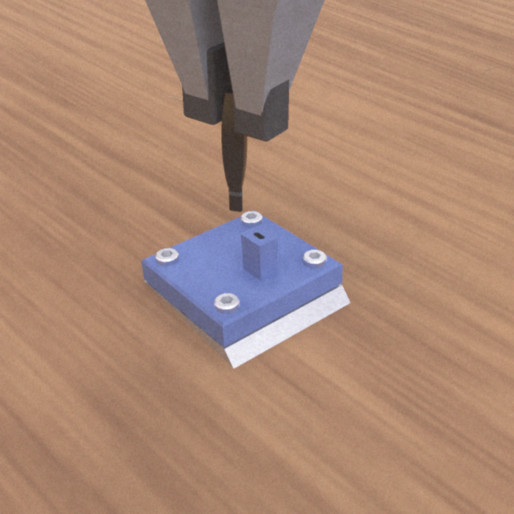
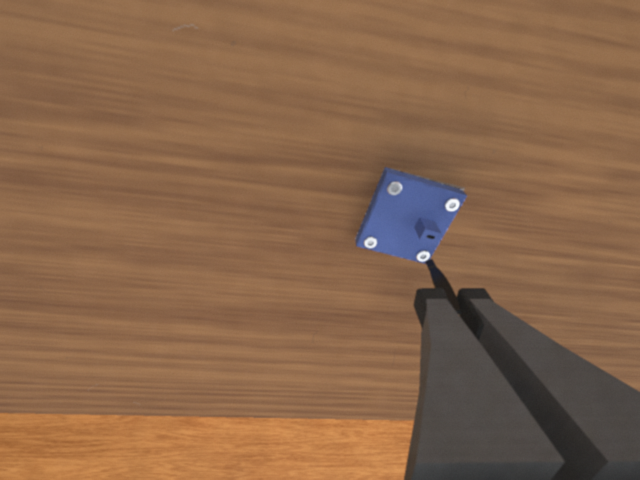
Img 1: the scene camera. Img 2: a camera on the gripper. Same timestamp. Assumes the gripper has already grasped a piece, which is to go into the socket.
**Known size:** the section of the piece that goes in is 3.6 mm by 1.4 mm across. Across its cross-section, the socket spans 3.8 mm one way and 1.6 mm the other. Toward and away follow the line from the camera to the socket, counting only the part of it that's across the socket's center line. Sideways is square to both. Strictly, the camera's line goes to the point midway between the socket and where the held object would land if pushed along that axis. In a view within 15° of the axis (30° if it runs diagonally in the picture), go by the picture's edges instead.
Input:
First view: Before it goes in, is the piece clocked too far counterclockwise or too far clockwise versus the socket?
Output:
counterclockwise

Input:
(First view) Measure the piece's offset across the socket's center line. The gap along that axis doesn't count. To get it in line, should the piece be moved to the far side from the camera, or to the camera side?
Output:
To the far side from the camera, 3.2 mm.

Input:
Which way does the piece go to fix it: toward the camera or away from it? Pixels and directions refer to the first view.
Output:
Away from the camera, 3.2 mm.

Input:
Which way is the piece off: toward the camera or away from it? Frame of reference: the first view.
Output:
Toward the camera, 3.2 mm.

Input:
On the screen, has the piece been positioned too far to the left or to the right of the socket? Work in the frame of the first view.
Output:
It has been positioned too far to the left.

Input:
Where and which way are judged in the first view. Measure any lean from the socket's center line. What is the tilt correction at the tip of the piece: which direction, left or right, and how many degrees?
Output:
Right, 2°
